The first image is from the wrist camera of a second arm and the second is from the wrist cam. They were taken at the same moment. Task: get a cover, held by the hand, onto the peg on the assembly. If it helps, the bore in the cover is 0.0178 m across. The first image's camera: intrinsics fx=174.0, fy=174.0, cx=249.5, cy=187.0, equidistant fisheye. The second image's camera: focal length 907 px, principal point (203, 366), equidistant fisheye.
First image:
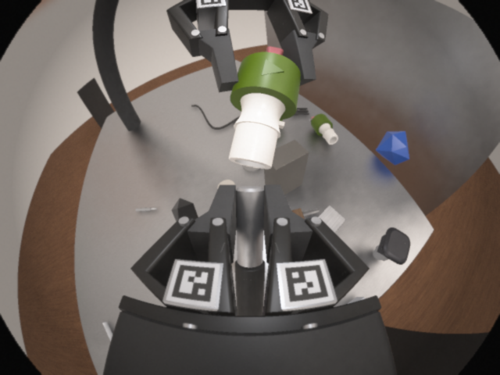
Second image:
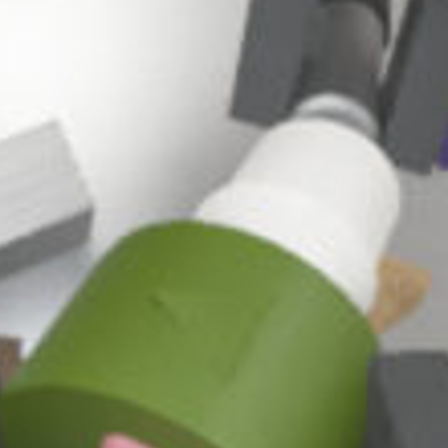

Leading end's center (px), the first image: (249, 163)
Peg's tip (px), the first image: (250, 187)
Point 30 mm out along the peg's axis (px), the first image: (250, 135)
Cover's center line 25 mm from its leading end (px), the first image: (258, 123)
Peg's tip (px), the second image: (330, 142)
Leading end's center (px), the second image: (324, 186)
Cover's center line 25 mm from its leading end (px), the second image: (268, 286)
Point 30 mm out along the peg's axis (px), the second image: (315, 246)
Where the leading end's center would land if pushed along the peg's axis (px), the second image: (330, 144)
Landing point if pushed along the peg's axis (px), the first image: (249, 187)
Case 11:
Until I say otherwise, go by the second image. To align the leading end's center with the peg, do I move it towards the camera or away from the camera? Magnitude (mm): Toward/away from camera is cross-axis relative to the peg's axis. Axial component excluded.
0.3 mm towards
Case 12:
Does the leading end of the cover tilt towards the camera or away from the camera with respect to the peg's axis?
Towards
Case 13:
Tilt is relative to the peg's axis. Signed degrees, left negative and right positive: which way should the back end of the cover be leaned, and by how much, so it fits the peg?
+13.1°
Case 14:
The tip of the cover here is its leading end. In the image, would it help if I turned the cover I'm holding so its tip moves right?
No
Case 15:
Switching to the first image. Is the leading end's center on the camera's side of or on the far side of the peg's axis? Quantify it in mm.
0.3 mm to the far side
